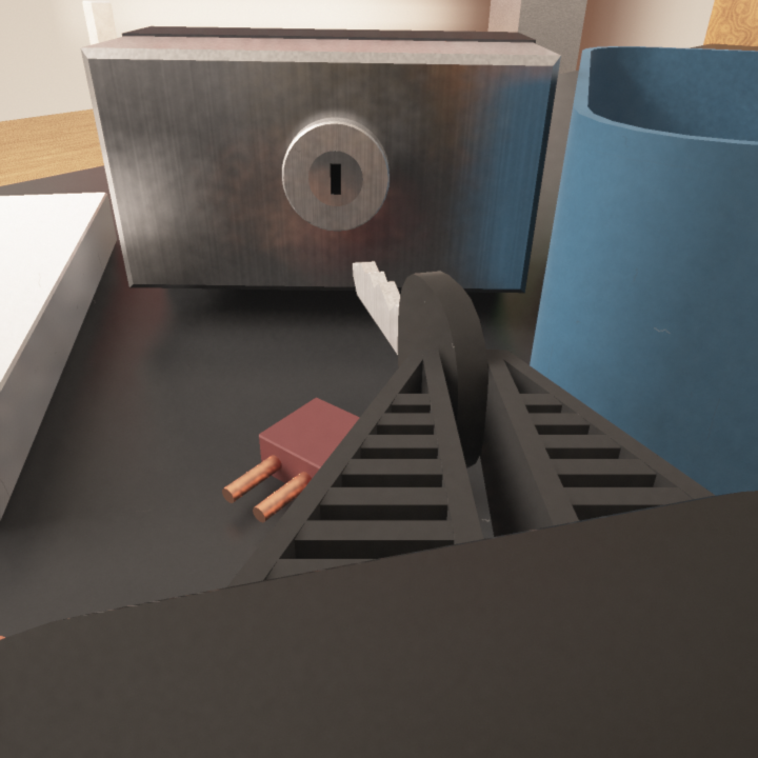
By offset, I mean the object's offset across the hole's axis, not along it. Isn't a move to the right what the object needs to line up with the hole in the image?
No
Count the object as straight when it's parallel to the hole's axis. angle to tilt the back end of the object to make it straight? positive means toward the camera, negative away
-6°
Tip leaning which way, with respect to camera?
Away from the camera.
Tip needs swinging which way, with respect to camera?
Toward the camera.
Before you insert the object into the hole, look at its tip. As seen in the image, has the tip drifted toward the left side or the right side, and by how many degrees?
The left side, 14 degrees
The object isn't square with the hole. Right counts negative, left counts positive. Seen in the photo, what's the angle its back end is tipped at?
-14°
